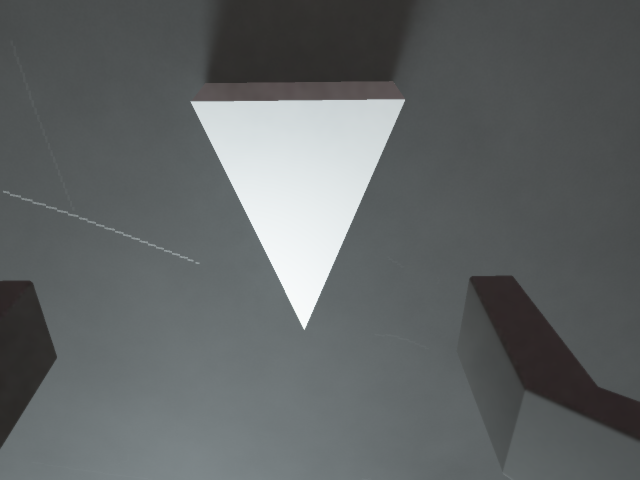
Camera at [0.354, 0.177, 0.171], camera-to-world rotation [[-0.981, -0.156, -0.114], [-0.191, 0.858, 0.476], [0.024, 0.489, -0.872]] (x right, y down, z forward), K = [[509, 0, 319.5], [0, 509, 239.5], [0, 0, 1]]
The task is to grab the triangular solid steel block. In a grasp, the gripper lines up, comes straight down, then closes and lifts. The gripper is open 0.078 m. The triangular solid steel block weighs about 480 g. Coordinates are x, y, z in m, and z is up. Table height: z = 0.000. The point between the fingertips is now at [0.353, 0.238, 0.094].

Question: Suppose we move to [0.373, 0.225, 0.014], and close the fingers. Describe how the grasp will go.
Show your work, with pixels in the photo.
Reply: Open fingertips: [89, 115] and [342, 114]
Their height above the table: 0.014 m
Way in: a finger hits the triangular solid steel block at [344, 151].
Answer: A finger hits the triangular solid steel block on the way in.
